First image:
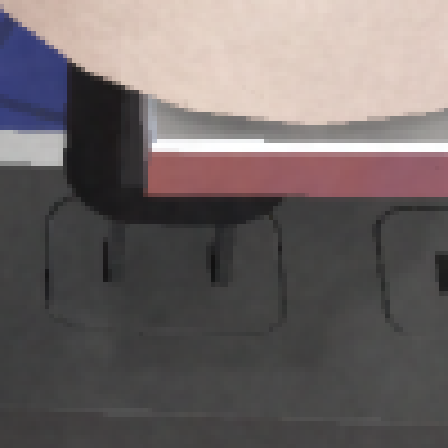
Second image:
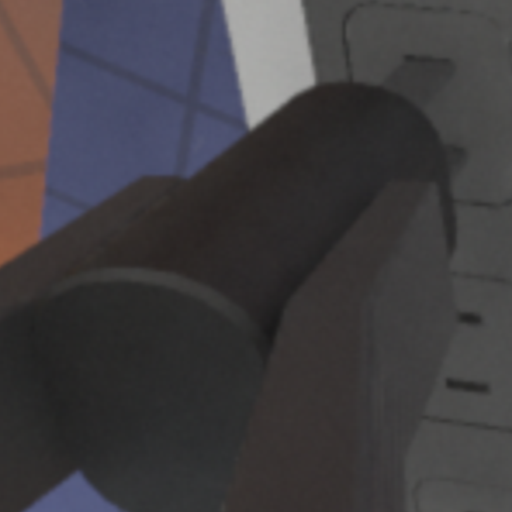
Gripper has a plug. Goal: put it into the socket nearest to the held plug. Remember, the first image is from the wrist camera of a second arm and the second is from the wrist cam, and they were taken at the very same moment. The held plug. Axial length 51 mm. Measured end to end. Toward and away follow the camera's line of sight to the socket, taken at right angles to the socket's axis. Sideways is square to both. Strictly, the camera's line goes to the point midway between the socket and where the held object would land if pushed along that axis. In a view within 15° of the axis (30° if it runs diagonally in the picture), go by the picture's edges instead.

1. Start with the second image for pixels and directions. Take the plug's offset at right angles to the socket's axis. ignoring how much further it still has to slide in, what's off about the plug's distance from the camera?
it's too close
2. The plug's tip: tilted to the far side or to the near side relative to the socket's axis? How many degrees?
4° to the far side
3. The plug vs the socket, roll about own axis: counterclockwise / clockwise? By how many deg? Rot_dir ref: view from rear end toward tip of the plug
2° counterclockwise
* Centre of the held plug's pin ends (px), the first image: (167, 265)
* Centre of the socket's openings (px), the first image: (164, 262)
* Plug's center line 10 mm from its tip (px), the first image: (172, 212)
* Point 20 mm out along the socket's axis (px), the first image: (175, 140)
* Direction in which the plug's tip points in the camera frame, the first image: [0.00, 0.71, 0.71]
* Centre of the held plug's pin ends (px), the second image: (439, 109)
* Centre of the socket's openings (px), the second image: (434, 108)
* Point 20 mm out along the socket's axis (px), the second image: (338, 190)
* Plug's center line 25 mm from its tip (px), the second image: (340, 220)
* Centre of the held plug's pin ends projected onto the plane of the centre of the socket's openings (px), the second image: (441, 107)
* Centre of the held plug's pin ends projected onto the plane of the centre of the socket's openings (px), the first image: (167, 268)
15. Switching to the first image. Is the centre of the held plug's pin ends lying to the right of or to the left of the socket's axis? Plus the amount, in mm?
0.4 mm right
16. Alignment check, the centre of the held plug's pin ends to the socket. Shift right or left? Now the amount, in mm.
0.4 mm left
